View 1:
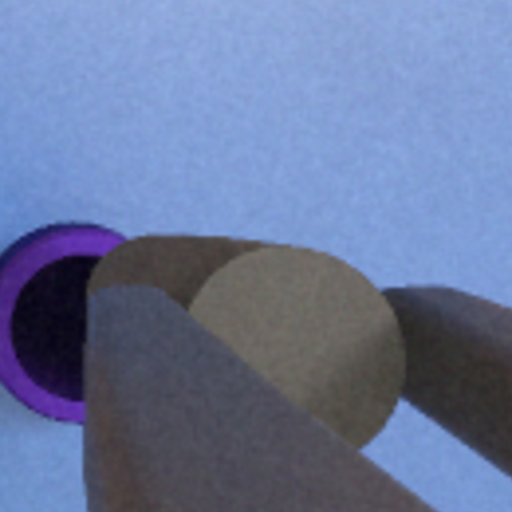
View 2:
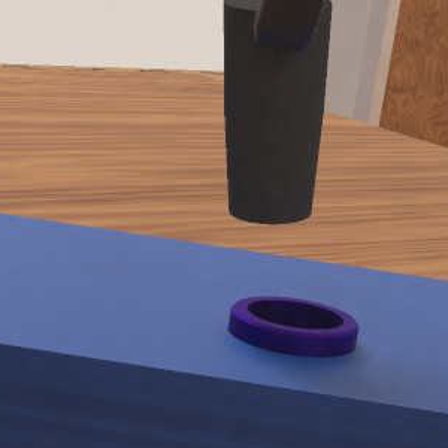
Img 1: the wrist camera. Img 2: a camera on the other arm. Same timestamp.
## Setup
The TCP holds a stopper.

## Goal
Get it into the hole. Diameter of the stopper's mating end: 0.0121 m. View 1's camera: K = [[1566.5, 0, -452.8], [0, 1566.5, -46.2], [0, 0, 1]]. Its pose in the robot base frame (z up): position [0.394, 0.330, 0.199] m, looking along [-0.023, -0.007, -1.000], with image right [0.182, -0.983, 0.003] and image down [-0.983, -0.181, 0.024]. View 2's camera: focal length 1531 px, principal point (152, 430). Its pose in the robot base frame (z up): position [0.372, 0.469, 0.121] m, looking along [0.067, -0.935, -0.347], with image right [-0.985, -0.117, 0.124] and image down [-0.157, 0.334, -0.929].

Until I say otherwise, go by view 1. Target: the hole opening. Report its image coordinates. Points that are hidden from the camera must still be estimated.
(84, 327)
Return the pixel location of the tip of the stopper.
(156, 304)
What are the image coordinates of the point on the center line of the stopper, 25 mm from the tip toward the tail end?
(289, 354)
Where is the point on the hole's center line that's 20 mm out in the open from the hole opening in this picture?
(183, 402)
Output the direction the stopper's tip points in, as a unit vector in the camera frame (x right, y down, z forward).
[0.07, 0.10, 0.99]
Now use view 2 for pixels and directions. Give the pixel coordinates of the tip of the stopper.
(270, 211)
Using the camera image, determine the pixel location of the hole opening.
(295, 314)
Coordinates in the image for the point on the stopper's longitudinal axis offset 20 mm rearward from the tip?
(276, 49)
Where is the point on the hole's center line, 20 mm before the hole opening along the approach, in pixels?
(320, 158)
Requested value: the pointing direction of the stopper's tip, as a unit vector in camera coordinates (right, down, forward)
[0.00, 0.90, 0.43]
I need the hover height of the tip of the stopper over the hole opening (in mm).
13 mm
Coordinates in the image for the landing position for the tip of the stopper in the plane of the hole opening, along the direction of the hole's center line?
(255, 308)
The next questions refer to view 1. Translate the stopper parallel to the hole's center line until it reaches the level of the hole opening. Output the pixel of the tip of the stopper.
(96, 266)
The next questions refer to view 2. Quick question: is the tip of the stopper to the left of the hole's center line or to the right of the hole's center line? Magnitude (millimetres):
Left, 5 mm
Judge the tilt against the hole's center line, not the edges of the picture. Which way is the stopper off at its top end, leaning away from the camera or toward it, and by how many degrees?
Toward the camera, 5.6°
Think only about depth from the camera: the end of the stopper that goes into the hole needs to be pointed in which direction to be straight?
Toward the camera
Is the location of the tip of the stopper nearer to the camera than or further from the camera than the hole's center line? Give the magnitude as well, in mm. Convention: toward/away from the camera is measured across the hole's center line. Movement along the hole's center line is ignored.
0 mm
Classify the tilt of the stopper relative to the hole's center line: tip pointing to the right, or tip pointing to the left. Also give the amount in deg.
Right, 6.3°
